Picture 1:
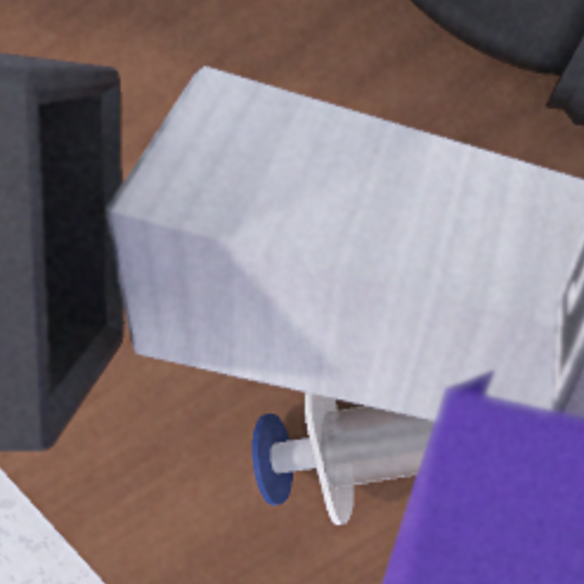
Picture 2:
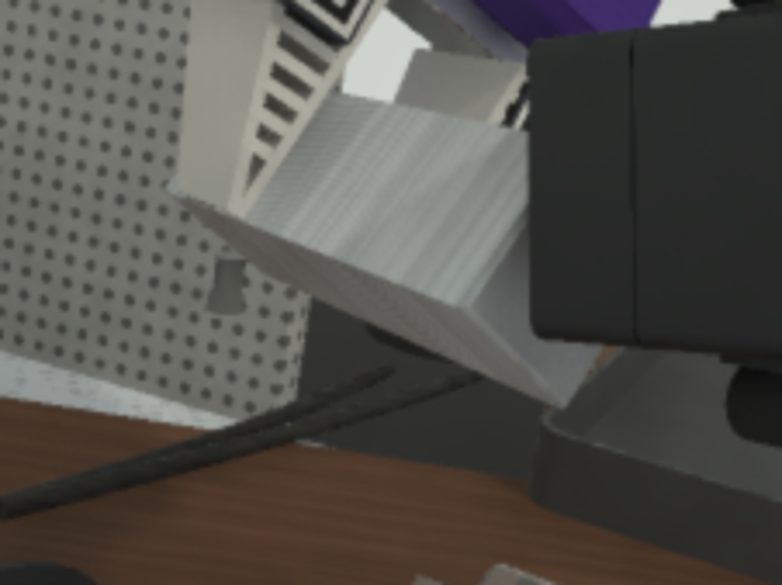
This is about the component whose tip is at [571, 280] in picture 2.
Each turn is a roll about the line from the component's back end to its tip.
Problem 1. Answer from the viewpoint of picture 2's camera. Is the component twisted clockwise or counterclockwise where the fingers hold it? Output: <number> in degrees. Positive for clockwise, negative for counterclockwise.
11
